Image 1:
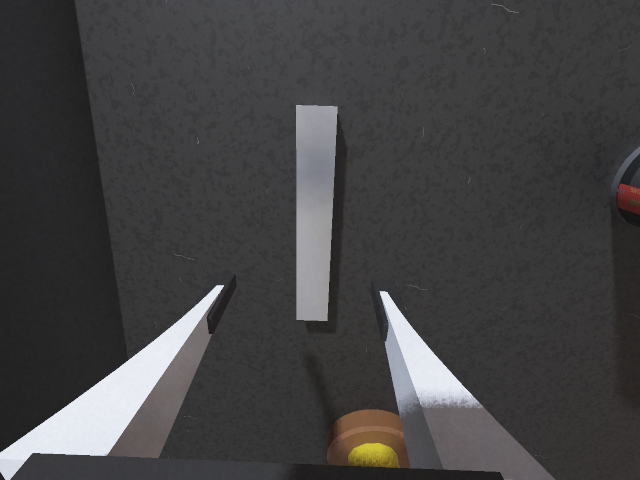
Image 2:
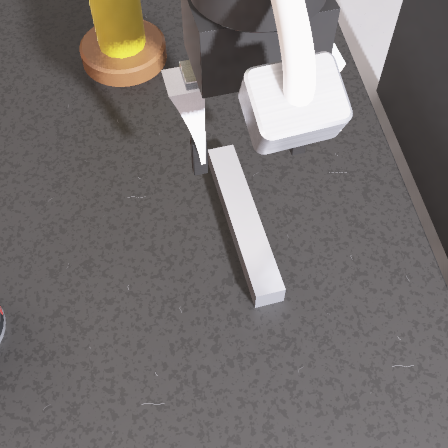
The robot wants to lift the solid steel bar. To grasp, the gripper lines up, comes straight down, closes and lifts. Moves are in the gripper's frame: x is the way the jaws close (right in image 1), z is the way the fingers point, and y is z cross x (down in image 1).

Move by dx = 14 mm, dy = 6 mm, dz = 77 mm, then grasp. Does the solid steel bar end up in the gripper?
Yes.
